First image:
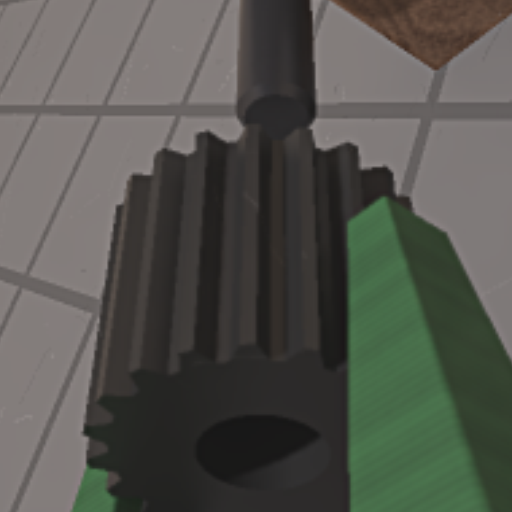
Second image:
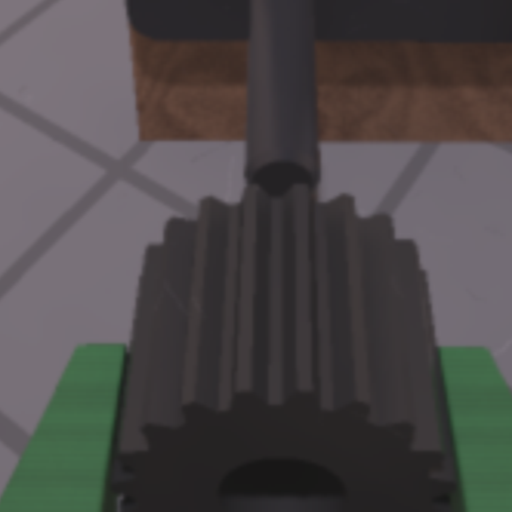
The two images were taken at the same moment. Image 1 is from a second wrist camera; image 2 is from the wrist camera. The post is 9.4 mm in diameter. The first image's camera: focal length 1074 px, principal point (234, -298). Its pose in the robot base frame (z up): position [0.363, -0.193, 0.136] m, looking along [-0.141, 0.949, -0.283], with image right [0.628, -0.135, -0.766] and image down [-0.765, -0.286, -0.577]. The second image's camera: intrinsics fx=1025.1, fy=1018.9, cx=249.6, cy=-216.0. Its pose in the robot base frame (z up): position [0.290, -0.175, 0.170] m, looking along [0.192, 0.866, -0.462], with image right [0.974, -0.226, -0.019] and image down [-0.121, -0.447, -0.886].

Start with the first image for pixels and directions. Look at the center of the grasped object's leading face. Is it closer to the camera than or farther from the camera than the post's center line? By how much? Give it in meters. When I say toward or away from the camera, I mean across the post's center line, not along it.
0.0011 m closer
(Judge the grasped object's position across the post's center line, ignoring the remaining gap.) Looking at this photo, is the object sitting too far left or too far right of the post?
It's sitting too far left.
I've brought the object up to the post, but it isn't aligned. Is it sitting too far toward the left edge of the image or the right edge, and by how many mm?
The left edge, 1.3 mm
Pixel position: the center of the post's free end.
(276, 117)
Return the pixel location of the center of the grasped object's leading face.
(264, 229)
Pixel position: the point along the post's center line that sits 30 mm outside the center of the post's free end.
(279, 388)
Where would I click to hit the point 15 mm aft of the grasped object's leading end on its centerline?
(263, 380)
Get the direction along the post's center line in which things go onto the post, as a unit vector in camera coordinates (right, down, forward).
[0.03, -0.47, 0.88]
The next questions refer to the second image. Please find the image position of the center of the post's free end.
(282, 182)
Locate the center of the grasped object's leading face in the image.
(282, 284)
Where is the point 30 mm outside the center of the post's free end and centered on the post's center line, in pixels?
(283, 438)
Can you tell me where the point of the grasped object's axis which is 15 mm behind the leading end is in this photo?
(282, 426)
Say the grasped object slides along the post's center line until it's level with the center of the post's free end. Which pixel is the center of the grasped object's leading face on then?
(282, 172)
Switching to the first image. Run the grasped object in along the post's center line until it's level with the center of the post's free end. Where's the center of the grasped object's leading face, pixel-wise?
(265, 110)
